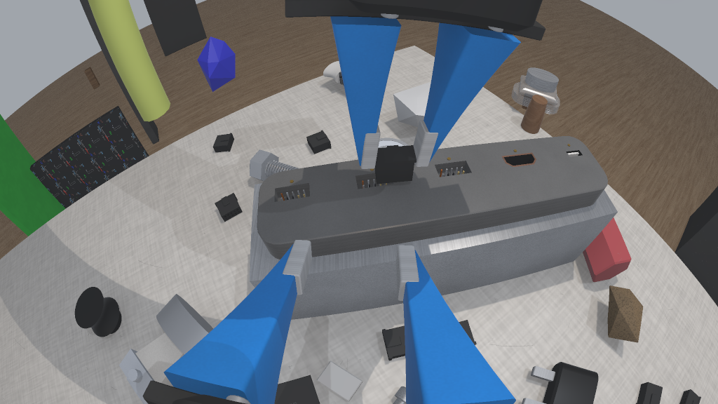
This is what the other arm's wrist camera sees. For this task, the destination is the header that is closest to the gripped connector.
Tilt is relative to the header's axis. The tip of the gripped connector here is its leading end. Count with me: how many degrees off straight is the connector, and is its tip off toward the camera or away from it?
6.4 degrees, away from the camera.

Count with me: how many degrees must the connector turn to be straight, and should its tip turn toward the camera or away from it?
6.4 degrees, toward the camera.

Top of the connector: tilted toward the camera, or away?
Toward

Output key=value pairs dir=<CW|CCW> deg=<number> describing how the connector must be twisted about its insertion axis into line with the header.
dir=CCW deg=4.1

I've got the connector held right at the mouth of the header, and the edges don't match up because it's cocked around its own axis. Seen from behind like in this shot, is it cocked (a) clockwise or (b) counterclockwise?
a

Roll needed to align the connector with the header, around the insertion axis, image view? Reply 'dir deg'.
ccw 4.1

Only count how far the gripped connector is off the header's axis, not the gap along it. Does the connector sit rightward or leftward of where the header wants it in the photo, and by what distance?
Rightward, 9.7 mm

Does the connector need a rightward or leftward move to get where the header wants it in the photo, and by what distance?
Leftward, 9.7 mm
